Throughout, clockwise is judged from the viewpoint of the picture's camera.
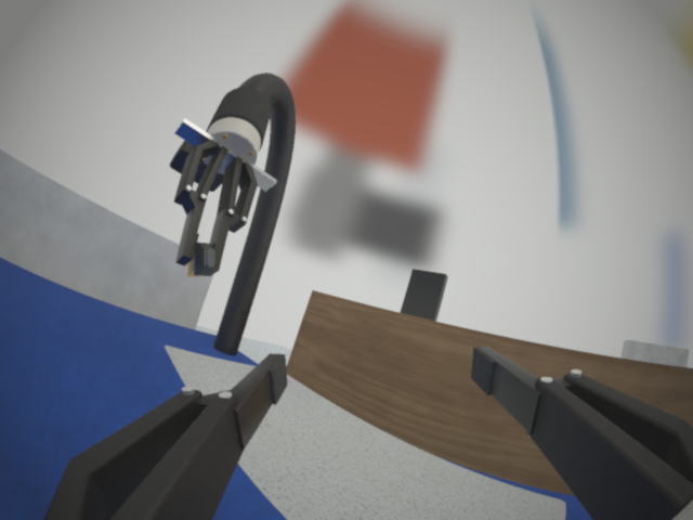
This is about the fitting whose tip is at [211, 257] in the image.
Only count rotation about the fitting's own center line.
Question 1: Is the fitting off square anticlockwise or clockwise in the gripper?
Anticlockwise
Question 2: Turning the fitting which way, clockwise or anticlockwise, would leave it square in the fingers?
Clockwise
